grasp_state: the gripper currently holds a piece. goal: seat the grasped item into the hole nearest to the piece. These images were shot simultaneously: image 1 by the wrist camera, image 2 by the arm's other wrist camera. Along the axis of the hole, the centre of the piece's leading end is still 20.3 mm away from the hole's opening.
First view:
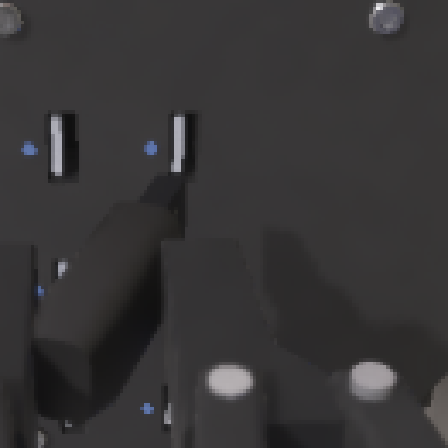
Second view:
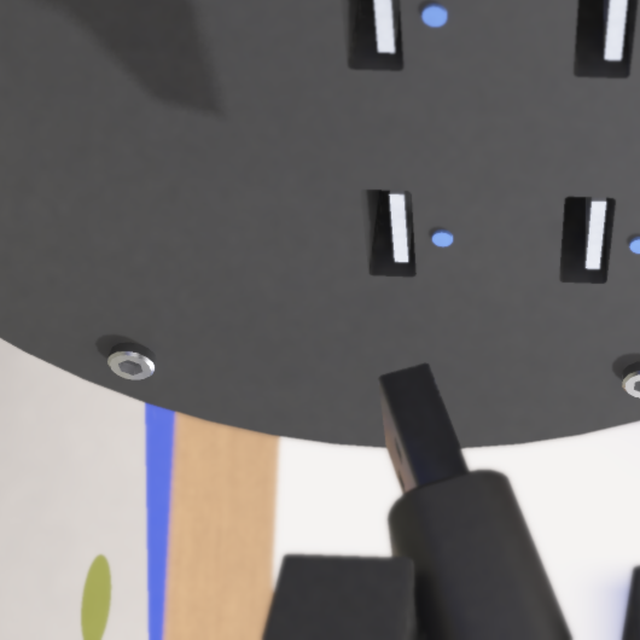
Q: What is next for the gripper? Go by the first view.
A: Tilt the piece's rear end 21° to the right and 6° further from the camera, pivoting on its leading end. Move the piece 3.3 mm to the right and 0.7 mm further from the camera. Then push it straight in.
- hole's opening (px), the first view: [184, 147]
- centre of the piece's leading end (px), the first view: [171, 212]
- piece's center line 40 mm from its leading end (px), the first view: [69, 366]
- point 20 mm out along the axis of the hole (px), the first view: [194, 212]
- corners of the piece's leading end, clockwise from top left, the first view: [157, 172], [187, 177], [185, 251], [156, 246]
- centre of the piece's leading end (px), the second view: [406, 406]
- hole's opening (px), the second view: [389, 234]
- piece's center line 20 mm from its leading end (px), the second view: [479, 606]
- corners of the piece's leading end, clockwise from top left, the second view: [377, 374], [428, 360], [433, 435], [386, 449]
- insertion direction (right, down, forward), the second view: [0.03, -0.77, 0.64]
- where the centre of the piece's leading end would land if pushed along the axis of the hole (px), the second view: [423, 237]
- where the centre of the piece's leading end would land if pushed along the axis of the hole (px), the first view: [163, 146]
